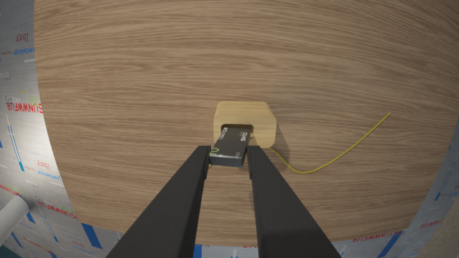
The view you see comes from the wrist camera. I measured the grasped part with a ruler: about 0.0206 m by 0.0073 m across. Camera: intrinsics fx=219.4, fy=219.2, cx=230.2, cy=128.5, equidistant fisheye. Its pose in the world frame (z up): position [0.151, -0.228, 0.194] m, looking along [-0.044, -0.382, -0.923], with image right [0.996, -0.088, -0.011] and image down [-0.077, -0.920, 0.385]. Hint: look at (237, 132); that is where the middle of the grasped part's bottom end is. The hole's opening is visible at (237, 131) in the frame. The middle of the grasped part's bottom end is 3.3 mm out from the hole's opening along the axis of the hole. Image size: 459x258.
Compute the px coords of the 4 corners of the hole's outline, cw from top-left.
(220, 123), (254, 124), (253, 139), (220, 138)
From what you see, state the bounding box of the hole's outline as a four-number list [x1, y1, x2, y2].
[220, 123, 254, 139]
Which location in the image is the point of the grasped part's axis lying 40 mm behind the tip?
(226, 158)
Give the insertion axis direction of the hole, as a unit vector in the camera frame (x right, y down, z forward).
[0.01, -0.38, 0.92]
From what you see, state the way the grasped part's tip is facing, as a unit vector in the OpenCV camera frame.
[0.19, -0.38, 0.91]
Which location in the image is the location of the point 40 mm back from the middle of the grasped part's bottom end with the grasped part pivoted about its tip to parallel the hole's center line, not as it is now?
(238, 158)
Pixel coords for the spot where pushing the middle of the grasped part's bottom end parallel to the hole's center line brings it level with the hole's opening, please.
(237, 130)
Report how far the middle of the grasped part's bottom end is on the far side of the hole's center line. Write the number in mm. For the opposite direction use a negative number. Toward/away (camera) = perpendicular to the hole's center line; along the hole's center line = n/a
-1
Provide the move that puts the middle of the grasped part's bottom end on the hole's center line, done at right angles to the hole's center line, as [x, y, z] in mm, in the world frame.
[0.0, -0.9, 0.0]
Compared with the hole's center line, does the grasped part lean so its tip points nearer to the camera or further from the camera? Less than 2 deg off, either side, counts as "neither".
neither
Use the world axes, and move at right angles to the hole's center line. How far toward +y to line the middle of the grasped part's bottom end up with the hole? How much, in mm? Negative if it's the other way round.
-1
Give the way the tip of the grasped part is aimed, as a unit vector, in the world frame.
[0.17, -0.02, -0.98]
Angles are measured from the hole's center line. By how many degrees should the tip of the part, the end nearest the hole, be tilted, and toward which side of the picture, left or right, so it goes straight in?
10° to the left
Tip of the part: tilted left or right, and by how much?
Right by 10°
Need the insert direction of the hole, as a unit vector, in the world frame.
[0.00, 0.00, -1.00]
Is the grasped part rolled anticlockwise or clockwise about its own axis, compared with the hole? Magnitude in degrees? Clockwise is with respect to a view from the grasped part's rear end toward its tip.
anticlockwise, 2 deg
